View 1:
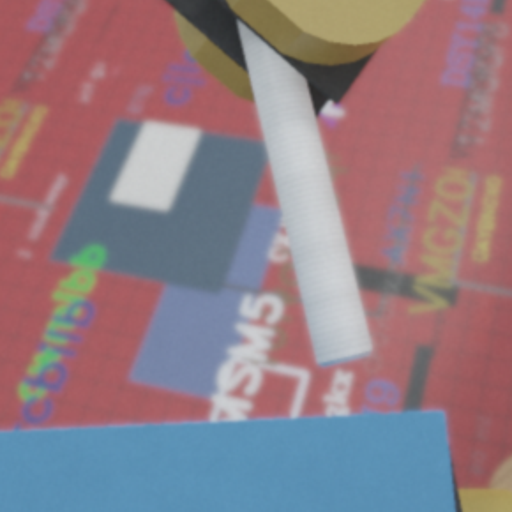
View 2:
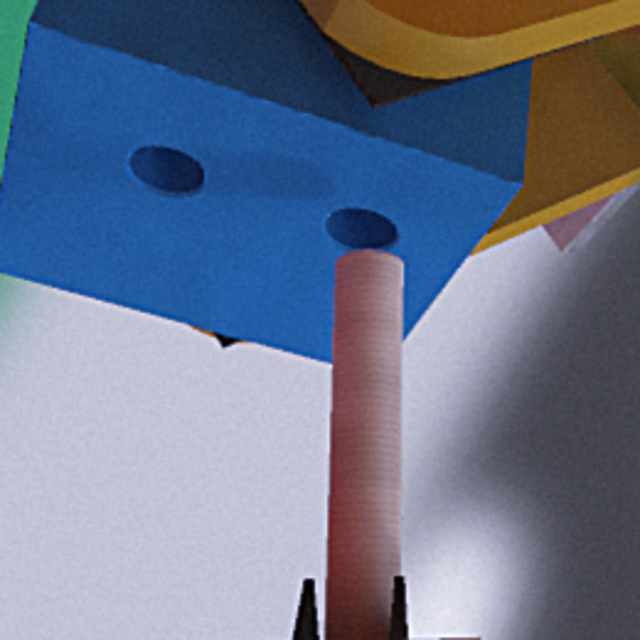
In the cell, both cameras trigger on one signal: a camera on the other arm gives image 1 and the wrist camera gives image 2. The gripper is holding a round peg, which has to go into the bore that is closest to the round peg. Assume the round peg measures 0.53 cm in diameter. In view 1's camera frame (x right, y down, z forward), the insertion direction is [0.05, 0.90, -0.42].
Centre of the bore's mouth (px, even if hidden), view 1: [287, 434]
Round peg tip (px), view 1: [346, 361]
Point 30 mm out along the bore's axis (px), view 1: [279, 132]
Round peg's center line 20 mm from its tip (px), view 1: [296, 156]
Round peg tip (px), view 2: [369, 258]
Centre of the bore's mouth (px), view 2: [360, 232]
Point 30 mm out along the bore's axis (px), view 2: [298, 581]
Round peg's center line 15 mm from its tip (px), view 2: [365, 452]
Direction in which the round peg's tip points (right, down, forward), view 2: [-0.02, -0.91, 0.40]
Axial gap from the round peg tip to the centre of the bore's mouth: 6.2 mm
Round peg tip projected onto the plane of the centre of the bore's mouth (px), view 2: [379, 196]
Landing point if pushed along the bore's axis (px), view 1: [350, 431]
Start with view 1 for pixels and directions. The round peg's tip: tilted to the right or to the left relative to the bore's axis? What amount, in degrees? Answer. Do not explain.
10.9 degrees right
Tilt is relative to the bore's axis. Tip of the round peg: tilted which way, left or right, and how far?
10.9° to the right
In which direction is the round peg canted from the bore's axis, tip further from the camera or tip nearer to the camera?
Further
